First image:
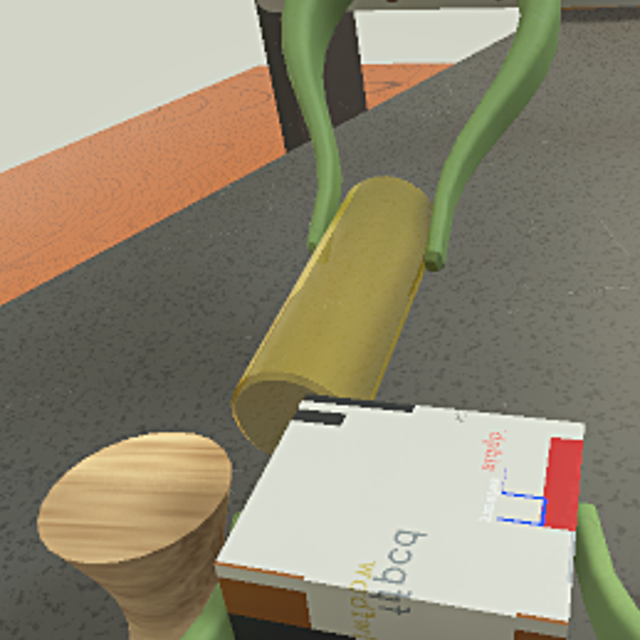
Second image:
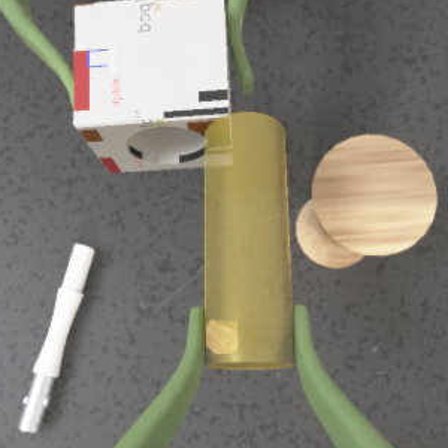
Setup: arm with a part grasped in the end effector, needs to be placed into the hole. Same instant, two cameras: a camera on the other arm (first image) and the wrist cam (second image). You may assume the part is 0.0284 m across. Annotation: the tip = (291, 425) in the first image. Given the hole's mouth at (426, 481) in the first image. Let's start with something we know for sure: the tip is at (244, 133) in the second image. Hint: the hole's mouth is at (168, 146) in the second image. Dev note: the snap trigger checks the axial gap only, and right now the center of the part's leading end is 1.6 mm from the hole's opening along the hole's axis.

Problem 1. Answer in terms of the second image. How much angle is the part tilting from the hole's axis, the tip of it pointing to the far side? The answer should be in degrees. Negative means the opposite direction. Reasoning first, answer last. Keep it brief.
If it were straight, the part would be seen about 64° from end-on
It's seen about 57° from end-on
Its back end leans 64 - 57 = 7° to the near side, so its tip points to the far side
Answer: 7
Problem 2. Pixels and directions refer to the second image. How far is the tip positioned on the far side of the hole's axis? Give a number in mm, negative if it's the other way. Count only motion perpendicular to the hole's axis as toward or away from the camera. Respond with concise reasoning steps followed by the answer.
The second image: tip at (244, 133), hole at (168, 146)
The first image: tip at (291, 425), hole at (426, 481)
Let g be the gap along the axis, d the offset away from the second image's camera, and s the offset to the right in the second image
s ≈ 28.6 mm
In the second image it looks -4.6 mm out along the axis: 0.91 g + 0.42 d - 0.04 s = -4.6
In the first image it looks 3.1 mm out along the axis: 0.69 g - 0.69 d - 0.21 s = 3.1
Solving: g = 1.6 mm, d = -11.6 mm
Answer: -11.6
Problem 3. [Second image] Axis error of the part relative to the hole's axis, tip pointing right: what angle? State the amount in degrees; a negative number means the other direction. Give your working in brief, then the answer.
Tip at (244, 133)
50 mm back along its center line: (247, 267)
If it were straight, that would be at (251, 271)
The difference has a component of 5.1 px left
At about 2.97 px/mm, that's 5.1 / 2.97 = 1.7 mm
Its back end leans asin(1.7 / 50) = 2° that way, so its tip points right
Answer: 2
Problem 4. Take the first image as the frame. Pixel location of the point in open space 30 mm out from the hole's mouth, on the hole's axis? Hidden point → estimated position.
(451, 398)
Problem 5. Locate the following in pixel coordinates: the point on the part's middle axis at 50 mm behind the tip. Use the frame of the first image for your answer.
(357, 290)
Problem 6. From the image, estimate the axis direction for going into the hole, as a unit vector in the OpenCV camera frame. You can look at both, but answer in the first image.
[-0.27, 0.64, -0.72]
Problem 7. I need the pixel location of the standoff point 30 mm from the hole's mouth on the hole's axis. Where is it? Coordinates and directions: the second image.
(169, 222)
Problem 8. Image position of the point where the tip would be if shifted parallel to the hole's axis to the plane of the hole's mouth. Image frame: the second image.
(244, 129)
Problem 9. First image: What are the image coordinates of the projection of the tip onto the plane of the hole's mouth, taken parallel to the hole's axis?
(289, 430)
